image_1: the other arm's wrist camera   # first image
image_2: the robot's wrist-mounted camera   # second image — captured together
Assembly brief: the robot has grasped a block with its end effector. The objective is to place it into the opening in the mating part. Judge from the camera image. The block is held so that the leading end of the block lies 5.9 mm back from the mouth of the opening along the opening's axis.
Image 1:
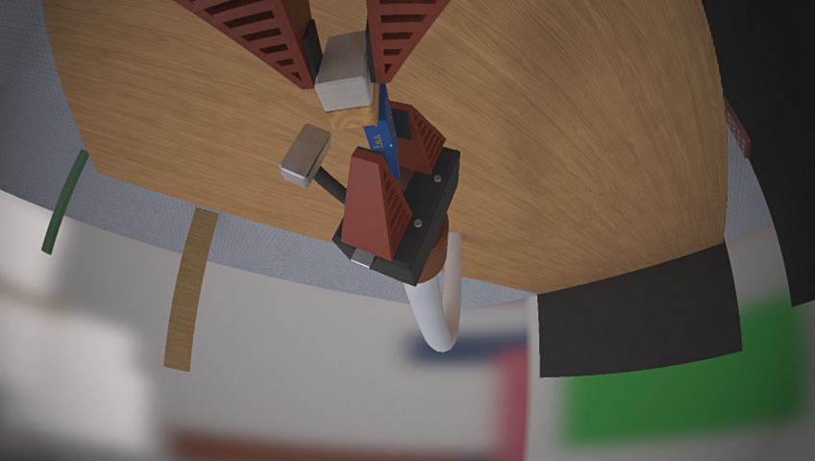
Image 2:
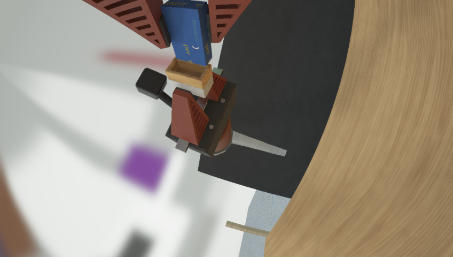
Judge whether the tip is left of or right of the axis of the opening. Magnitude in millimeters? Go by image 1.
right, 6.4 mm
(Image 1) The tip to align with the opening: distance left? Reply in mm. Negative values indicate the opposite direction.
6.4
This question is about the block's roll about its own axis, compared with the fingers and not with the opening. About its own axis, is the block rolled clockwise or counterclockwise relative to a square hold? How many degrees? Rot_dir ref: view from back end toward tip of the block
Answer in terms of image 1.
clockwise, 26 degrees
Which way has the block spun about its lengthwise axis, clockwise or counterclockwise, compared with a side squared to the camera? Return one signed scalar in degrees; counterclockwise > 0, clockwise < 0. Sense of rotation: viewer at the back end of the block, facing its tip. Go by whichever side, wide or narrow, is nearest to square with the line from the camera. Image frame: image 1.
10
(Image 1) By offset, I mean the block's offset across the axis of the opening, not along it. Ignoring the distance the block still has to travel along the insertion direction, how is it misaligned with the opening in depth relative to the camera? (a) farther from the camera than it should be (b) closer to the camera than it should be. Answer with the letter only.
a
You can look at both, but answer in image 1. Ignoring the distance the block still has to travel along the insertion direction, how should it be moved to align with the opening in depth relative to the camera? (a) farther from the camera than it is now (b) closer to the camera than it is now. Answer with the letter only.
b
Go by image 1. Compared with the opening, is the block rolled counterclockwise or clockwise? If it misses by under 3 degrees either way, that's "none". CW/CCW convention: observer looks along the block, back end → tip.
none
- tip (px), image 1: [374, 101]
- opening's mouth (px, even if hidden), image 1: [357, 99]
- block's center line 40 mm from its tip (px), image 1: [388, 154]
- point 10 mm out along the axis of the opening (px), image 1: [362, 115]
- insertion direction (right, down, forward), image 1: [-0.11, -0.37, -0.92]
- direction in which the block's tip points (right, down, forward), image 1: [-0.11, -0.37, -0.92]
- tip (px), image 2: [194, 57]
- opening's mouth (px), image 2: [187, 67]
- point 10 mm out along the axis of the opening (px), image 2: [185, 58]
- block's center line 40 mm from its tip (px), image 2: [184, 12]
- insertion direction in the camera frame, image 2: [0.02, 0.36, 0.93]
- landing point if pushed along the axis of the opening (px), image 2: [195, 63]
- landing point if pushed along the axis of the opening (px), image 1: [371, 91]
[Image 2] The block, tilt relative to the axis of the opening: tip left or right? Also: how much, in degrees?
0 degrees
